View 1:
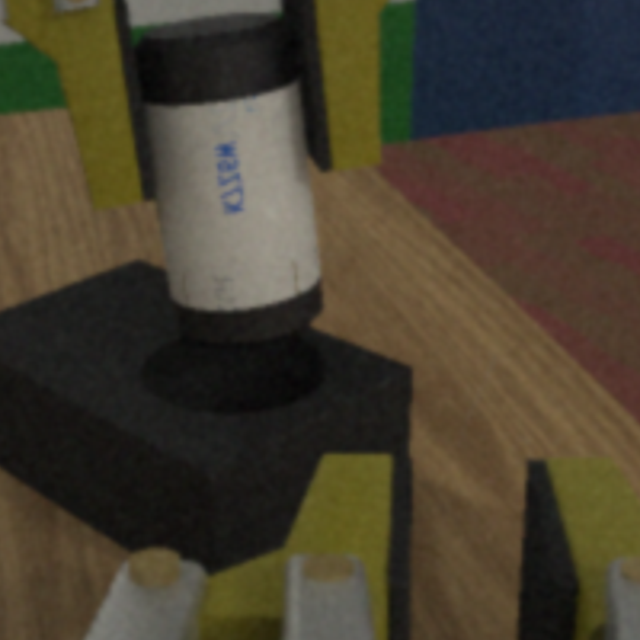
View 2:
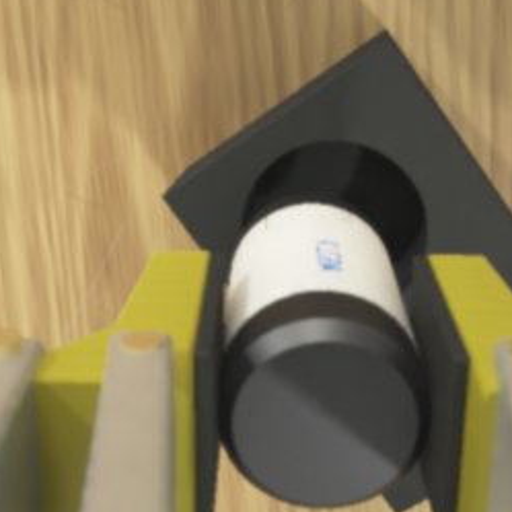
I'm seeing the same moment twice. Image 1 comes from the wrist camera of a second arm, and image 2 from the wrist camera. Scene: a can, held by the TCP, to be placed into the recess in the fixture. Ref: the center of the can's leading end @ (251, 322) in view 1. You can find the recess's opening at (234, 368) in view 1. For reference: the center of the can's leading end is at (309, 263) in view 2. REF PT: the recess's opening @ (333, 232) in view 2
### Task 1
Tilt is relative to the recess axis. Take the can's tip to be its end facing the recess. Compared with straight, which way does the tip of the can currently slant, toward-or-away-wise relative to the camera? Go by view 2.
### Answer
Toward the camera
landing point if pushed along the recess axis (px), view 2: (311, 251)
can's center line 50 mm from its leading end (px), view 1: (213, 44)
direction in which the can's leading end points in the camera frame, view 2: [0.02, -0.30, 0.95]
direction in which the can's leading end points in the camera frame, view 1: [0.09, 0.90, 0.43]
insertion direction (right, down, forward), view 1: [-0.03, 0.88, 0.47]
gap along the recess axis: 6.7 mm
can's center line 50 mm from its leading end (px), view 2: (323, 411)
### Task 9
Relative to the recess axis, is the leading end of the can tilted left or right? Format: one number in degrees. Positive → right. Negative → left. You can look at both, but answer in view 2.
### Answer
-6
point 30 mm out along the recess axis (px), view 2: (325, 287)
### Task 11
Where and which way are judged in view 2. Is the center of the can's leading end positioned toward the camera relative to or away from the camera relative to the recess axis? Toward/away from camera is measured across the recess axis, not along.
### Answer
away
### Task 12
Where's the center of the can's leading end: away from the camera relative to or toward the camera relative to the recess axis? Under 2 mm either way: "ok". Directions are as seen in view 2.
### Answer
away
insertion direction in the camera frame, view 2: [0.12, -0.24, 0.96]
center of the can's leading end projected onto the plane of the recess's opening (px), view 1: (252, 356)
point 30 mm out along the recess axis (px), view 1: (229, 207)
